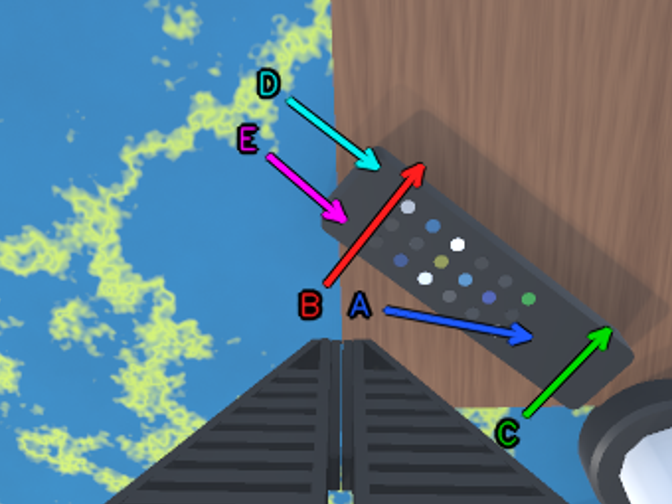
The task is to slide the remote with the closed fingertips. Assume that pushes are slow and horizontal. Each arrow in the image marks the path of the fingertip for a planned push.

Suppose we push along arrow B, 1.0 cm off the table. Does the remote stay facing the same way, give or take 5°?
No.
